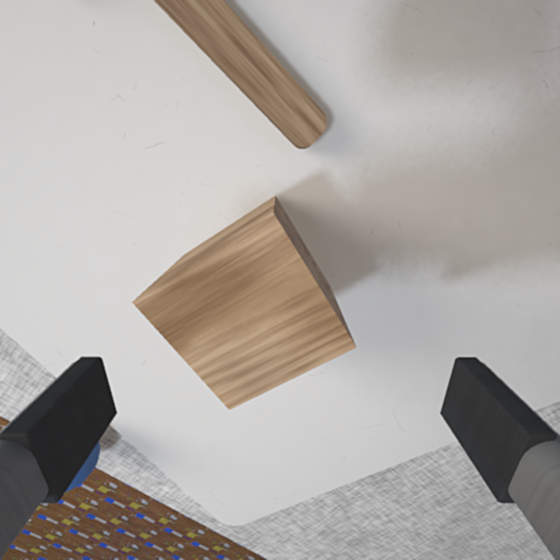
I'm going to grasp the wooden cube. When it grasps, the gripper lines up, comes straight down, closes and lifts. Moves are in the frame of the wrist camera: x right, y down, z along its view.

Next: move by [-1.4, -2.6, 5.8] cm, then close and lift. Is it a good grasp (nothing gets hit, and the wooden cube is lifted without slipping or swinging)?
Yes

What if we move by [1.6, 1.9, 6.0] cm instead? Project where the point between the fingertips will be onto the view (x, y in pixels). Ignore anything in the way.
[310, 378]

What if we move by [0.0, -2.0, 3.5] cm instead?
[279, 311]
